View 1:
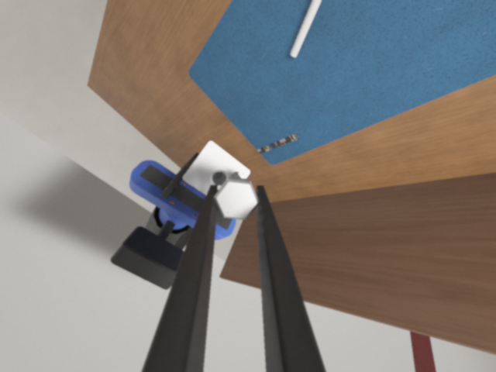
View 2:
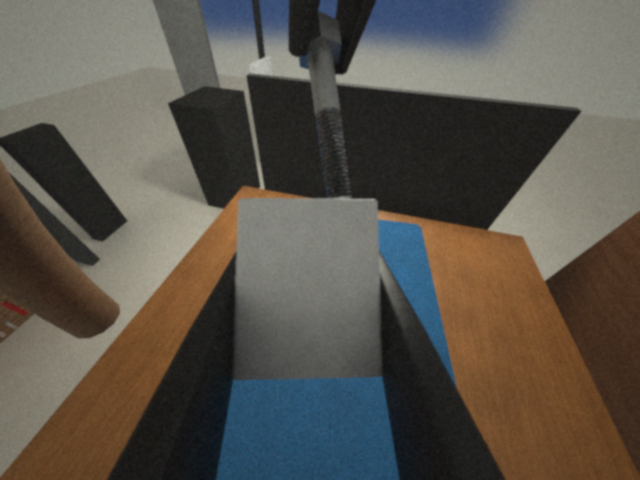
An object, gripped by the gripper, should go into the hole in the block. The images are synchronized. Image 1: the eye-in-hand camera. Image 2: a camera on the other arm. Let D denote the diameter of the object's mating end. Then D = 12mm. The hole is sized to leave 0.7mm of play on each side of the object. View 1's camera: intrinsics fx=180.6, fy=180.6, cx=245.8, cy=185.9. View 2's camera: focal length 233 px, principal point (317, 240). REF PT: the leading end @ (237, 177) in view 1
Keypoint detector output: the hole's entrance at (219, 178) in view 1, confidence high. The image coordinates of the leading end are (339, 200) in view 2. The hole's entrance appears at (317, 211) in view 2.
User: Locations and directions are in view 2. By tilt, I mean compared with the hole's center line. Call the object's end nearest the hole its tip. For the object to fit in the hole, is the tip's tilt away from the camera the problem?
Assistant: Yes

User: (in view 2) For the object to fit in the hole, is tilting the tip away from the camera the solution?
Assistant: No

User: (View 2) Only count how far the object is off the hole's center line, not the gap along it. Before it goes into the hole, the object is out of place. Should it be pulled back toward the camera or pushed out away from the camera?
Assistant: Pulled back

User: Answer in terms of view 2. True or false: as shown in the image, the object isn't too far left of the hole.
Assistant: True

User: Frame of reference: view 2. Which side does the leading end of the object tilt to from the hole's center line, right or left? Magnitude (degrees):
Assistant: 7 degrees right

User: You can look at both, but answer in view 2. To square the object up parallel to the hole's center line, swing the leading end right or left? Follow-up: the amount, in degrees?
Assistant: 7 degrees left
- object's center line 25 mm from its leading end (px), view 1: (237, 182)
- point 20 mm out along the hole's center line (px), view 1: (221, 182)
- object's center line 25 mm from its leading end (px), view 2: (332, 146)
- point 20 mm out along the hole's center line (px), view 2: (317, 164)
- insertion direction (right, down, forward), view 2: [0.00, 0.99, -0.10]
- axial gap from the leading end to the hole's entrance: 7.8 mm
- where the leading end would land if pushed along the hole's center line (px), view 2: (339, 216)
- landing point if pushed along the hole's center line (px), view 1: (235, 176)
